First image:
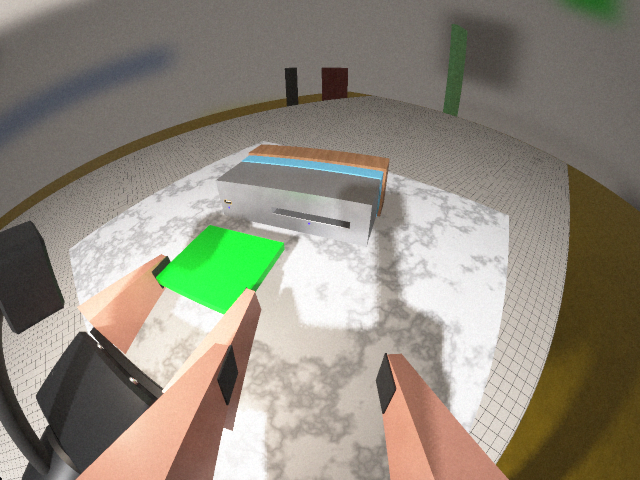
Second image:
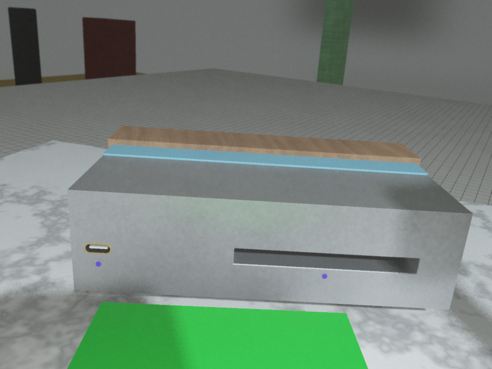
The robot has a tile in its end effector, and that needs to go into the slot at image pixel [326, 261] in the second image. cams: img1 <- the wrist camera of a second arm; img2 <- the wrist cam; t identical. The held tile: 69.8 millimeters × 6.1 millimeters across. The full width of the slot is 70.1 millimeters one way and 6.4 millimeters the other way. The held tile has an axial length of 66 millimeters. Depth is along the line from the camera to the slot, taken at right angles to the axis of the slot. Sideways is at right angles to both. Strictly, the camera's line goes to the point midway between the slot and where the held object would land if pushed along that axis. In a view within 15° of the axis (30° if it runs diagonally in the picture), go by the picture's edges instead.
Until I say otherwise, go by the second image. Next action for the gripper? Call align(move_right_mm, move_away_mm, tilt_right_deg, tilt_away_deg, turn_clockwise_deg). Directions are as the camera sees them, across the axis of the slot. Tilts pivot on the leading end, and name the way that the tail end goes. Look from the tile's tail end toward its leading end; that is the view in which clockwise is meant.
align(35.4, 10.8, -1, 2, 0)
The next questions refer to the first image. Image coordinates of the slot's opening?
[308, 217]
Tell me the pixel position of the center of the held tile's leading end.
[244, 236]
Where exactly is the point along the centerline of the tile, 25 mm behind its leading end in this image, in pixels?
[225, 256]
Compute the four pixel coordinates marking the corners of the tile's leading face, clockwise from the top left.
[209, 224], [284, 242], [284, 249], [211, 230]
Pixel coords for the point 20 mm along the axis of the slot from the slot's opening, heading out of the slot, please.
[299, 231]
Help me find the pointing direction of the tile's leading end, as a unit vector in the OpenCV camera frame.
[0.32, -0.57, 0.76]
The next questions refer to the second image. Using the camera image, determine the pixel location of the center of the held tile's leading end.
[224, 316]
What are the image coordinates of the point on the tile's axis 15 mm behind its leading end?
[223, 349]
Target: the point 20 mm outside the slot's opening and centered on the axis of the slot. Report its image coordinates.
[336, 290]
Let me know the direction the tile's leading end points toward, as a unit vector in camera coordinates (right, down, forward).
[-0.02, -0.30, 0.95]
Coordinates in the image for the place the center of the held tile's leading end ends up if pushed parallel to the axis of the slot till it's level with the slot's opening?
[229, 248]
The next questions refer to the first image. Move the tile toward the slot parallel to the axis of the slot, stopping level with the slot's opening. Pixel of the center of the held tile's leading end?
[270, 207]
